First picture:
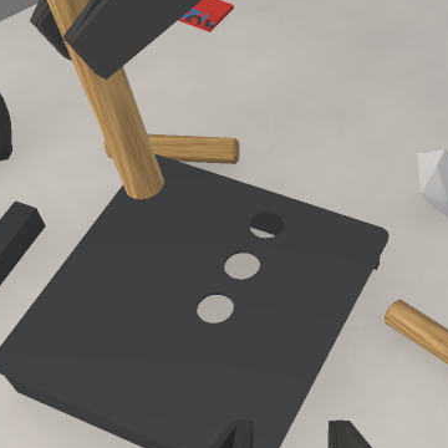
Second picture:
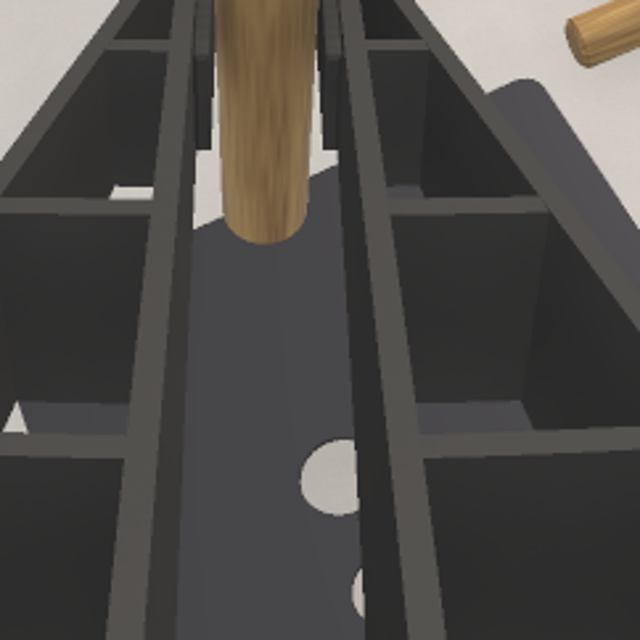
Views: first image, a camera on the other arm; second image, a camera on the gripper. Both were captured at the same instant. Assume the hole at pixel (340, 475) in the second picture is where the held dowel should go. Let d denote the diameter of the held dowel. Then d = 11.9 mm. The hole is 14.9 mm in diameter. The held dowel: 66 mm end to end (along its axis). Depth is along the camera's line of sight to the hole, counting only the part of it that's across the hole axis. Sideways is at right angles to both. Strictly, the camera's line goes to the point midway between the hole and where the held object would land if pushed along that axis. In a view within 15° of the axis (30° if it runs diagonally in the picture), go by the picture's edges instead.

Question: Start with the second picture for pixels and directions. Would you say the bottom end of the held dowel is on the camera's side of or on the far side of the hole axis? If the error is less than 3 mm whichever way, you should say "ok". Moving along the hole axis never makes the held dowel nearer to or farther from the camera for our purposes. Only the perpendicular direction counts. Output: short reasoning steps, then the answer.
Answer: The second picture: lower end at (264, 210), hole at (340, 475)
The first picture: lower end at (146, 189), hole at (215, 307)
Let g be the gap along the axis, d the offset away from the second picture's camera, and s the offset to the right in the second picture
s ≈ 5.8 mm
In the second picture it looks 38.2 mm out along the axis: 0.38 g + 0.92 d - 0.03 s = 38.2
In the first picture it looks 39.0 mm out along the axis: 0.6 g - 0.61 d + 0.52 s = 39.0
Solving: g = 72.1 mm, d = 11.9 mm
Answer: far side

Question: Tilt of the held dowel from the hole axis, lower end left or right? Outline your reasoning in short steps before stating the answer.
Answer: Lower end at (264, 210)
30 mm back along its center line: (265, 92)
If it were straight, that would be at (215, 90)
The difference has a component of 45.0 px right
At about 8.04 px/mm, that's 45.0 / 8.04 = 5.6 mm
Its rear end leans asin(5.6 / 30) = 11° that way, so its lower end points left
Answer: left

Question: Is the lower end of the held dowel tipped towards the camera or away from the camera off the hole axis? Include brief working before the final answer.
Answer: Lower end at (264, 210)
30 mm back along its center line: (265, 92)
If it were straight, that would be at (215, 90)
The difference has a component of 18.4 px towards the camera
At about 6.38 px/mm, that's 18.4 / 6.38 = 2.9 mm
Its rear end leans asin(2.9 / 30) = 6° that way, so its lower end points away from the camera
Answer: away

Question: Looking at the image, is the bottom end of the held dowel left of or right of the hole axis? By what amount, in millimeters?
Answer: 5.8 mm right
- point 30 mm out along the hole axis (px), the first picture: (203, 258)
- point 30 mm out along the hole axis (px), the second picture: (310, 411)
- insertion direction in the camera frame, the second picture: [0.21, 0.64, 0.74]
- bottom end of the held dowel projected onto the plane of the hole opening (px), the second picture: (346, 407)
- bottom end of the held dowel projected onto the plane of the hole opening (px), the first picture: (187, 324)

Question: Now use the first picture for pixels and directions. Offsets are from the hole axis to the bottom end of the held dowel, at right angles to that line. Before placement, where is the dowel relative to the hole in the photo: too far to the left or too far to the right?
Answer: It's too far to the left.
